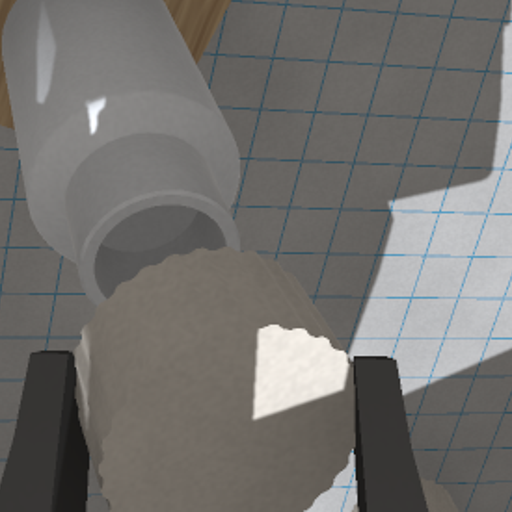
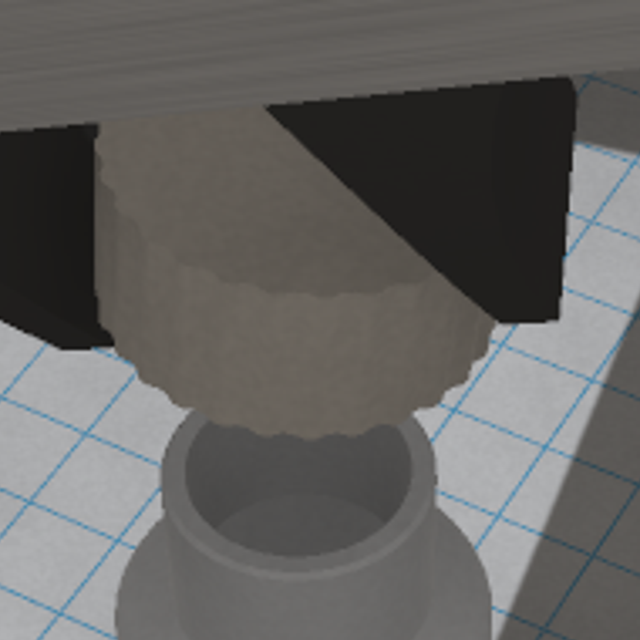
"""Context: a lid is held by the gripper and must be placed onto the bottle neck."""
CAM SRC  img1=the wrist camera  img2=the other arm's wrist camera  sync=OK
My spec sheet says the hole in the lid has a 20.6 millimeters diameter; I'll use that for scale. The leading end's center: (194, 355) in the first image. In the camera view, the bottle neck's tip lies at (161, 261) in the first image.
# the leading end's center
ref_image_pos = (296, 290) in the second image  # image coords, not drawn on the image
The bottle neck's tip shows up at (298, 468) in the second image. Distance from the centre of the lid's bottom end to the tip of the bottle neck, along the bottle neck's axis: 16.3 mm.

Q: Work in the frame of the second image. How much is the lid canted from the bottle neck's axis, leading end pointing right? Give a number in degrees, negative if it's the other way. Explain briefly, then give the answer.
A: Leading end at (296, 290)
10 mm back along its center line: (307, 171)
If it were straight, that would be at (292, 172)
The difference has a component of 14.5 px right
At about 16.1 px/mm, that's 14.5 / 16.1 = 0.9 mm
Its rear end leans asin(0.9 / 10) = 5° that way, so its leading end points left
Final answer: -5
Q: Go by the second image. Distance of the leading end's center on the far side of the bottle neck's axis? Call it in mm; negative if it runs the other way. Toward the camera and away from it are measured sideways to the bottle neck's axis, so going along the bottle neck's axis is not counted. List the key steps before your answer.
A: The second image: leading end at (296, 290), bottle neck at (298, 468)
The first image: leading end at (194, 355), bottle neck at (161, 261)
Let g be the gap along the axis, d the offset away from the second image's camera, and s the offset to the right in the second image
s ≈ 0.3 mm
In the second image it looks 11.6 mm out along the axis: 0.66 g + 0.75 d = 11.6
In the first image it looks 10.0 mm out along the axis: 0.66 g - 0.75 d - 0.09 s = 10.0
Solving: g = 16.4 mm, d = 1.0 mm
Final answer: 1.0
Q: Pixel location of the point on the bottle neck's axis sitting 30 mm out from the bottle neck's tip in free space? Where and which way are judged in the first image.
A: (231, 472)
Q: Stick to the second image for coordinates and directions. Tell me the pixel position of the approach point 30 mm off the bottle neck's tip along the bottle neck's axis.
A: (286, 137)
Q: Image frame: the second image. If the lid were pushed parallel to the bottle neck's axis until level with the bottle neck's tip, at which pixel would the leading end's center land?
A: (302, 458)
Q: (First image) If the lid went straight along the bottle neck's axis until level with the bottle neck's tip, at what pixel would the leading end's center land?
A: (160, 254)
